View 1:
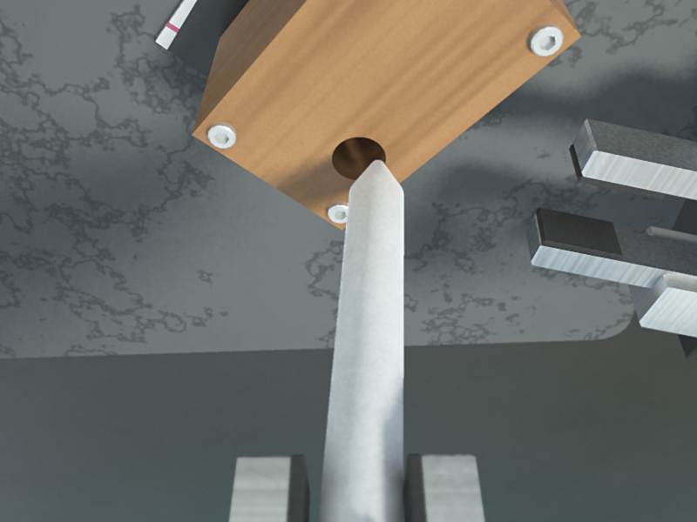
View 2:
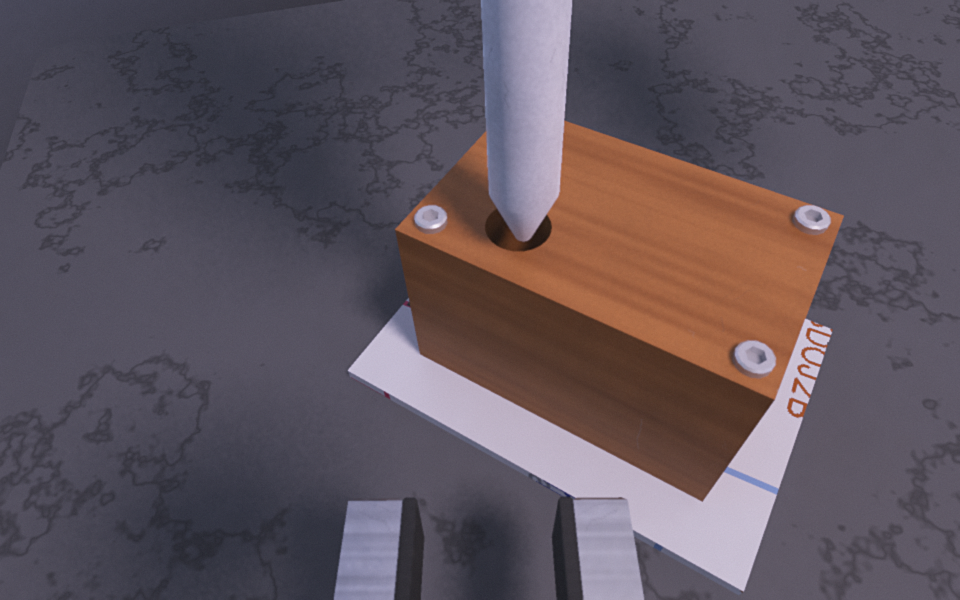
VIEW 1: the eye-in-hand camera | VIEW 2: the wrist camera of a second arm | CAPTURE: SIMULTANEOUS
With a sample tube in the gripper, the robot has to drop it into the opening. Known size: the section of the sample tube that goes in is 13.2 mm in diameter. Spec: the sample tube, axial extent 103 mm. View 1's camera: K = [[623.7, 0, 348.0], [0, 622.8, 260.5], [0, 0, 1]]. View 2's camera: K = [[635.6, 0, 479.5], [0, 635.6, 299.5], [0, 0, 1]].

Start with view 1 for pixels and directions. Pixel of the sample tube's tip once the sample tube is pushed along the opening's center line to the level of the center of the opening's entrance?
[377, 159]
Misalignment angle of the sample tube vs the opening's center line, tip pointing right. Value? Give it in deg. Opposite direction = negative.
3.5
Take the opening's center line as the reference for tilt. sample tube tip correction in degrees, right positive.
-3.5
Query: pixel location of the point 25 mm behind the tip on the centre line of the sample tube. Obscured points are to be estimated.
[374, 233]
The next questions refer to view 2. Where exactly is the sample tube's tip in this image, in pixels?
[523, 235]
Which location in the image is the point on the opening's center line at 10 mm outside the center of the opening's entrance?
[519, 191]
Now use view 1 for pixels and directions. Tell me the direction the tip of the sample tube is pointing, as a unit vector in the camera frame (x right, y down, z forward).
[0.06, -0.73, 0.68]
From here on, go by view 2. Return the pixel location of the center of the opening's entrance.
[518, 226]
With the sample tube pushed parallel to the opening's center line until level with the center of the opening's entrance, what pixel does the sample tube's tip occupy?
[523, 243]
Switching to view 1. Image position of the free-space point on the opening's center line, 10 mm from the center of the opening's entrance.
[359, 184]
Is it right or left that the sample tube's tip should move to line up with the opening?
Left
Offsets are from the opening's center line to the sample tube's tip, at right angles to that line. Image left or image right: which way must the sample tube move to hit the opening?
Image left
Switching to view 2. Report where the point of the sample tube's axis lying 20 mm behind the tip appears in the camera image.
[524, 153]
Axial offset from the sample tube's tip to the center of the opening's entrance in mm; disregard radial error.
2.3 mm
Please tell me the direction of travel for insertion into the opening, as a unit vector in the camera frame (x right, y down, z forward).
[0.03, 0.60, 0.80]
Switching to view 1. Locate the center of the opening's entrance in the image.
[358, 159]
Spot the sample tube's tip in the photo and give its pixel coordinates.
[377, 165]
